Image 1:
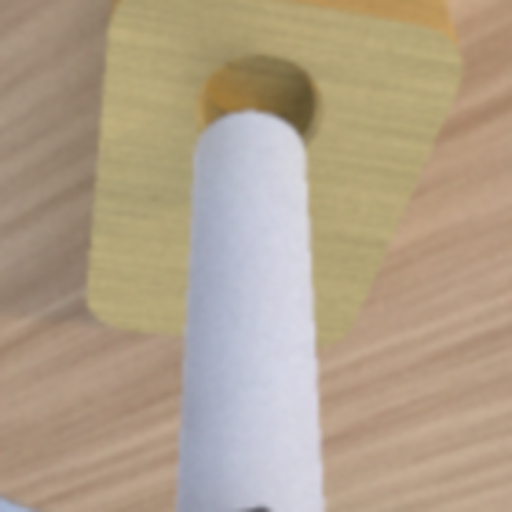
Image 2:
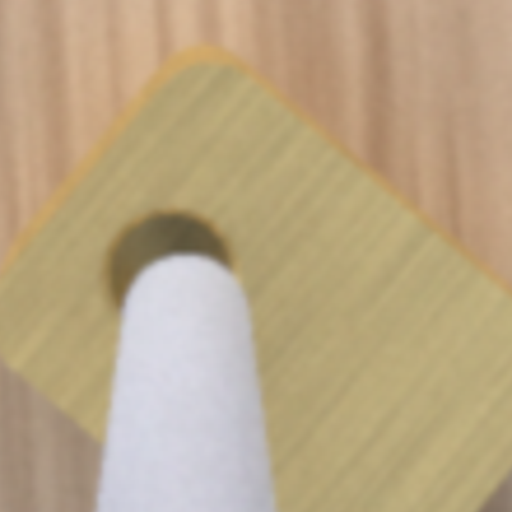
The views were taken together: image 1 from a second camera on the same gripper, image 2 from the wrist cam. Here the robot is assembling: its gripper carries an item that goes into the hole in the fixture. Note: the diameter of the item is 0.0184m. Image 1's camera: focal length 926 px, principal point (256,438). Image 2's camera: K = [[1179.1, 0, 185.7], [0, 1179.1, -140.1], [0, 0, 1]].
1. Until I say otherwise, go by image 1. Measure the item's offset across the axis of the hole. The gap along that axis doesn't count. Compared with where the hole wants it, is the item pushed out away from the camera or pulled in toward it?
Pushed out

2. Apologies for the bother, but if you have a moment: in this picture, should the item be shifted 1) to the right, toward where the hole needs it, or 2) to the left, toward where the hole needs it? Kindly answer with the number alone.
1

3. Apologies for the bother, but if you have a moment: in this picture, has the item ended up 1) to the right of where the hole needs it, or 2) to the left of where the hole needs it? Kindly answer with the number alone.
2

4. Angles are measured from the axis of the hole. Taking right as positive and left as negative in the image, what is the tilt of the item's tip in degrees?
2°

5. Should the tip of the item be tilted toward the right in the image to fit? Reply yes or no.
no

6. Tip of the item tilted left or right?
Right
